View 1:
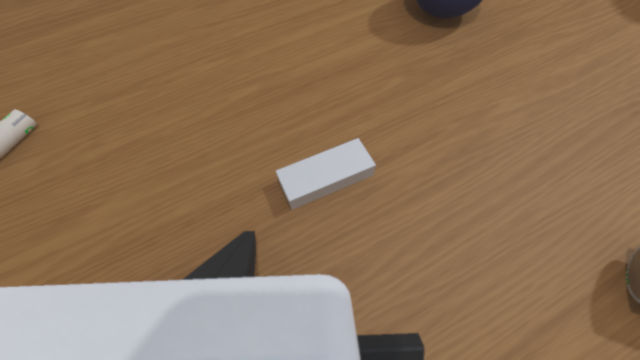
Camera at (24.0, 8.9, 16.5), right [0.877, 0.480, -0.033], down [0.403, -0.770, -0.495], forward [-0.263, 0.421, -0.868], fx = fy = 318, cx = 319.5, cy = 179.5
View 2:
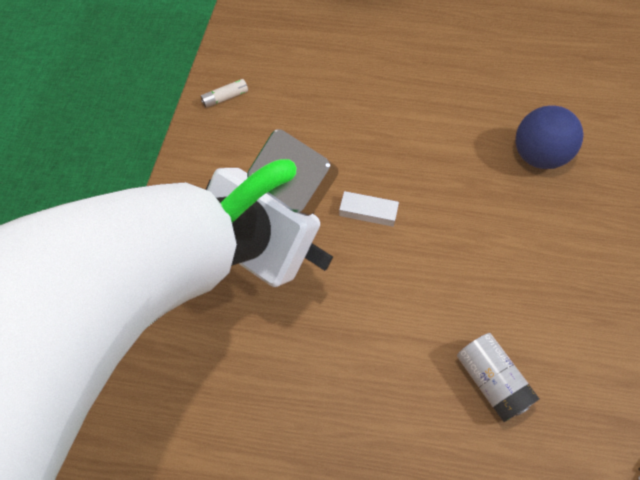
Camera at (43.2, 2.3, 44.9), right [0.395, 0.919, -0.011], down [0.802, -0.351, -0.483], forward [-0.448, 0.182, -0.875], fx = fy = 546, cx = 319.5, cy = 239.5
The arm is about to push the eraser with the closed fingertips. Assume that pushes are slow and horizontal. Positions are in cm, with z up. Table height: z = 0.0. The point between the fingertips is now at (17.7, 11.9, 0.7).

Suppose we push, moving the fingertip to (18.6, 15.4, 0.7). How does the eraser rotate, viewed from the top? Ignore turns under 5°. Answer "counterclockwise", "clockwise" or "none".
none

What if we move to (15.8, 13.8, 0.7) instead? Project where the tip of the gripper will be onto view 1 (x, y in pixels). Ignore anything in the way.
(243, 192)
